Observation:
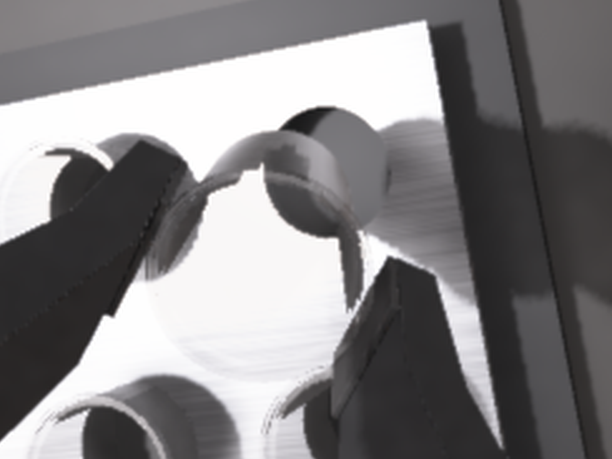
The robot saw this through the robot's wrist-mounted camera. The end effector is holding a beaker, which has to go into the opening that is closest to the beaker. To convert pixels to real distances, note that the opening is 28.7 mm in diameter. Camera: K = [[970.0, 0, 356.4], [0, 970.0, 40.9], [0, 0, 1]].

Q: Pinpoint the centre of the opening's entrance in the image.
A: (325, 171)
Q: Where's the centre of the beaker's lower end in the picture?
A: (276, 199)
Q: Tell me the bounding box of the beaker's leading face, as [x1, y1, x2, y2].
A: [204, 129, 349, 266]
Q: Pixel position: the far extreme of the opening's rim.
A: (265, 187)
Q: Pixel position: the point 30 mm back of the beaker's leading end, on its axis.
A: (260, 274)
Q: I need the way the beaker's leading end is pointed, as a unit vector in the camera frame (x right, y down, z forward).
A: [0.00, -0.22, 0.98]
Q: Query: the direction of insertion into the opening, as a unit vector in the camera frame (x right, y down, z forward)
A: [0.26, 0.06, 0.96]
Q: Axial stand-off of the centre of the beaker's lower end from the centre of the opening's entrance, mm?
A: 34.0 mm
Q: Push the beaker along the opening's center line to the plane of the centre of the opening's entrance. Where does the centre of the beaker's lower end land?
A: (330, 184)
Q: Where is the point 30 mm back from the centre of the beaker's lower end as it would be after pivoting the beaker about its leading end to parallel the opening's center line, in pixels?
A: (209, 219)
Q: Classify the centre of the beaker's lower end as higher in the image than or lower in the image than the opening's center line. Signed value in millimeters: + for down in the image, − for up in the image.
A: 2.8
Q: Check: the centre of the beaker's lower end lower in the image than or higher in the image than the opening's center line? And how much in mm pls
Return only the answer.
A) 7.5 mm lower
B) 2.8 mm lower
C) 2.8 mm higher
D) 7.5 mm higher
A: B
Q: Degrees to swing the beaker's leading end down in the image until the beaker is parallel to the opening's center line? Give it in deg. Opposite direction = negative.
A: 20
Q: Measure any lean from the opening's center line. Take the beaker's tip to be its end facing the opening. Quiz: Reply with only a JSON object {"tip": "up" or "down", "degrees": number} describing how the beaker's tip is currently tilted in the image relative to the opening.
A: {"tip": "up", "degrees": 20}
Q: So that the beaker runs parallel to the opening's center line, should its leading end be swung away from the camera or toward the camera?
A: Toward
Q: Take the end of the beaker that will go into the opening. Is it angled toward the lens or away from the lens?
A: Away from the lens
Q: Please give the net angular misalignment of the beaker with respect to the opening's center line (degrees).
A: 22°
